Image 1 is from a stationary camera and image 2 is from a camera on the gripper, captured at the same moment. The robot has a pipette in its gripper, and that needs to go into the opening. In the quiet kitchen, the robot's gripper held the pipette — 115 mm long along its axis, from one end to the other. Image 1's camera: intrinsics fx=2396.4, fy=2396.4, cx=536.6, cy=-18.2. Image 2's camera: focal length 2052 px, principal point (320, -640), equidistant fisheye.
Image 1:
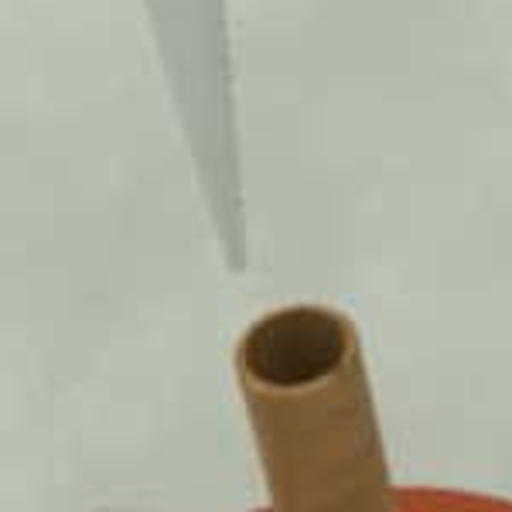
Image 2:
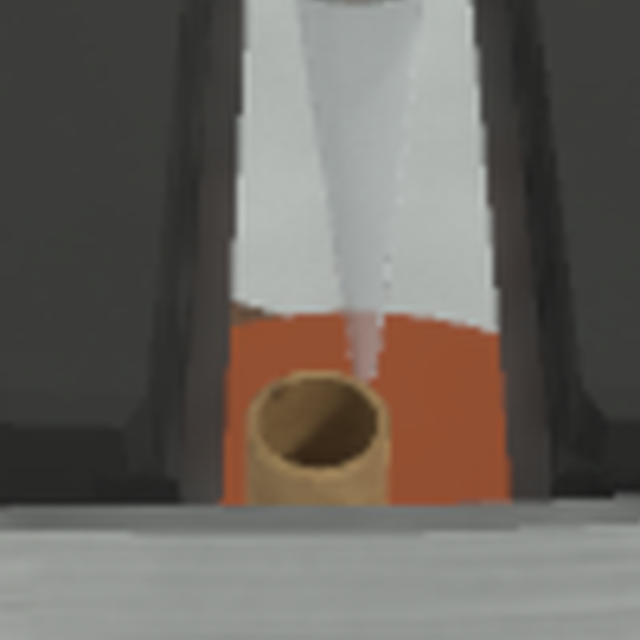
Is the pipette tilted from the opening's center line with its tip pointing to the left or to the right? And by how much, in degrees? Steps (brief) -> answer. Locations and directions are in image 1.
Tip at (237, 265)
30 mm back along its center line: (192, 44)
If it were straight, that would be at (180, 48)
The difference has a component of 12.0 px to the right
At about 10.36 px/mm, that's 12.0 / 10.36 = 1.2 mm
Its back end leans asin(1.2 / 30) = 2° that way, so its tip points to the left
Final answer: 2° left
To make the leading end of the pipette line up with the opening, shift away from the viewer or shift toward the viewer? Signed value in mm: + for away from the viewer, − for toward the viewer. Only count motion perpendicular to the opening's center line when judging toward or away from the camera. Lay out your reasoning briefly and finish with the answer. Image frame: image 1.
Image 1: tip at (237, 265), opening at (295, 347)
Image 2: tip at (364, 371), opening at (318, 422)
Let g be the gap along the axis, d the offset away from image 1's camera, and s the offset to the right in image 1
s ≈ -3.8 mm
In image 1 it looks 9.8 mm out along the axis: 0.7 g + 0.71 d + 0.01 s = 9.8
In image 2 it looks 4.8 mm out along the axis: 0.6 g - 0.79 d - 0.06 s = 4.8
Solving: g = 11.3 mm, d = 2.8 mm
Final answer: -2.8
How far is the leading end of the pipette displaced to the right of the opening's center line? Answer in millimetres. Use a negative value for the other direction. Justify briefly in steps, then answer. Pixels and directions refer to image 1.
Tip at (237, 265), opening at (295, 347)
Gap along the axis ≈ 11.2 mm
Pushed straight in, it lands at (257, 338)
Its miss has a component of 35.3 px to the left
Scale that way ≈ 9.37 px/mm
Offset = 35.3 / 9.37 = 3.8 mm
Final answer: -3.8
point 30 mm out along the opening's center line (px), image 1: (244, 141)
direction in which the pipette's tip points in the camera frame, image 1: [0.07, 0.79, 0.61]
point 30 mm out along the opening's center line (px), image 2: (323, 211)
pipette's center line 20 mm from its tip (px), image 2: (362, 226)
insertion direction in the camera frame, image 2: [-0.02, 0.92, 0.39]
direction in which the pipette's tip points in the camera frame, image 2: [0.02, 0.91, 0.40]
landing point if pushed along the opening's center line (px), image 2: (360, 443)
